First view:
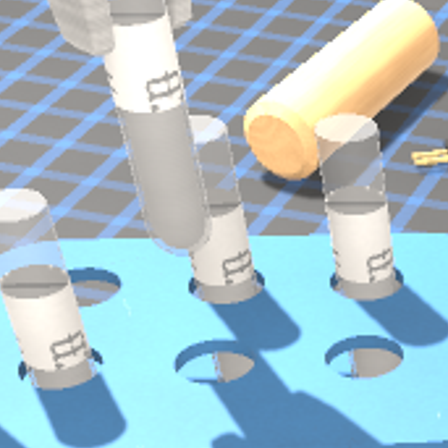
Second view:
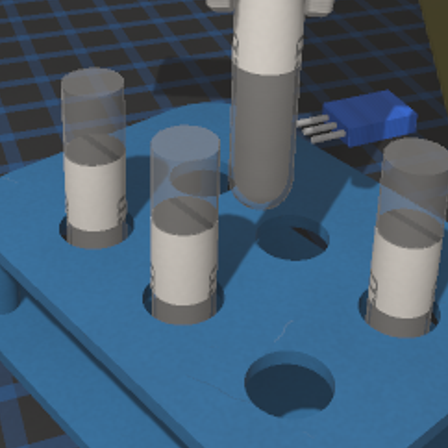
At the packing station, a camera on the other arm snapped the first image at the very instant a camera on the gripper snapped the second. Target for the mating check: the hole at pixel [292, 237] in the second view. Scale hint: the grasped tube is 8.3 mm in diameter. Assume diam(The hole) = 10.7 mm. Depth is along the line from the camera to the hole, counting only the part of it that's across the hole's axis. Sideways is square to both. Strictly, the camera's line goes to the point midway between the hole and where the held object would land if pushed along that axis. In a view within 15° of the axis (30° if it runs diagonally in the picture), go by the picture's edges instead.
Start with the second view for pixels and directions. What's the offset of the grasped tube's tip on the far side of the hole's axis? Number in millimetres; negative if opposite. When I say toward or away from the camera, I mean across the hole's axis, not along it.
-8.5
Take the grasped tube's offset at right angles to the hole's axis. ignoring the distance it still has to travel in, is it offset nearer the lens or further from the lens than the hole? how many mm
nearer the lens, 8.5 mm
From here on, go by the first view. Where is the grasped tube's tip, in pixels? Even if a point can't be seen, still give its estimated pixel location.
[184, 250]
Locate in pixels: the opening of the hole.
[214, 361]
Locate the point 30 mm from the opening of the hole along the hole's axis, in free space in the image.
[167, 150]
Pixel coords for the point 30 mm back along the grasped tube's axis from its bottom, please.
[133, 24]
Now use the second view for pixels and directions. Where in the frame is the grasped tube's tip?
[259, 203]
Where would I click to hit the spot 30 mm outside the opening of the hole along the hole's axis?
[305, 48]
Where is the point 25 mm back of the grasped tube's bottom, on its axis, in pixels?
[268, 29]
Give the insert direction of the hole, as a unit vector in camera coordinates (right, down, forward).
[-0.05, 0.91, 0.40]
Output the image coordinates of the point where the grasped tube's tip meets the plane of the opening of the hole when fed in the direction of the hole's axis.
[255, 273]
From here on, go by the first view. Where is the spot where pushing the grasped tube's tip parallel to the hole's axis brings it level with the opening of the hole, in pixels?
[201, 323]
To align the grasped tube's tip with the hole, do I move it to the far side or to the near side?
near side
